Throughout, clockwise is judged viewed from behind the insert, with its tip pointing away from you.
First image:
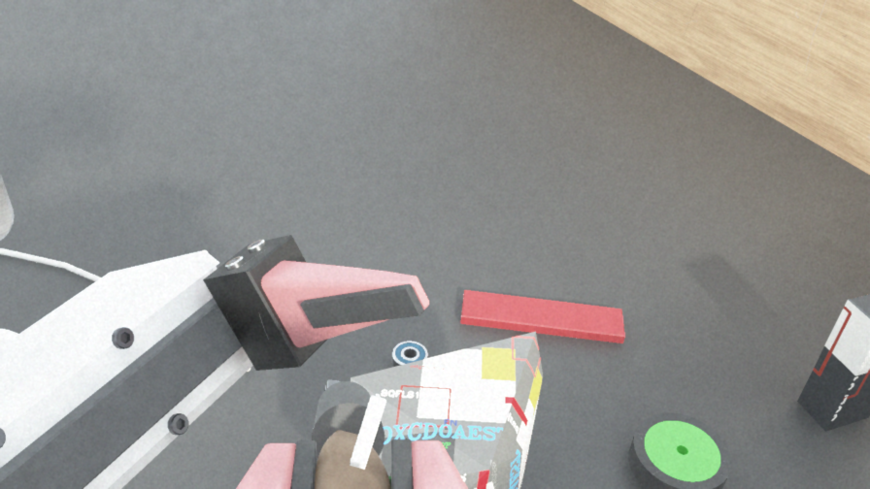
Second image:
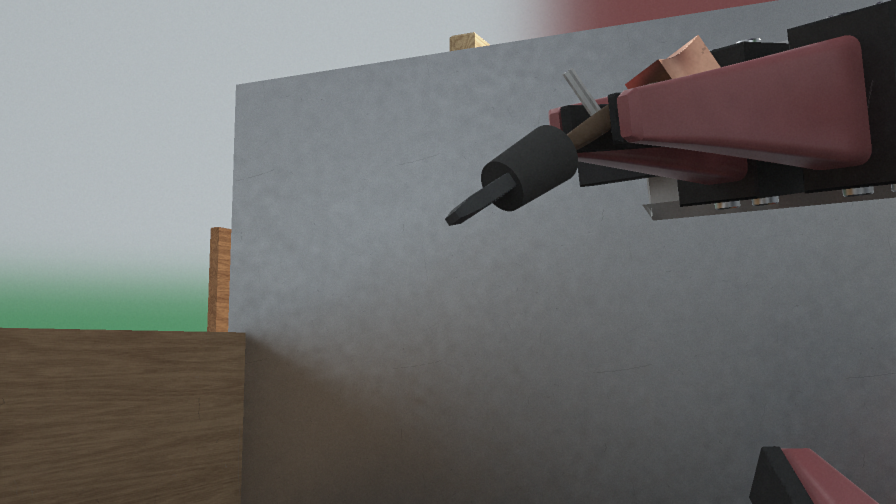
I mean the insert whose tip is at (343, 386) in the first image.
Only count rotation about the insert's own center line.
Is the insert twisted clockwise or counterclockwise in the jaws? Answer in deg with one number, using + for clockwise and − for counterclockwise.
+17
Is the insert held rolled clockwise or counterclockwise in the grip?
Clockwise
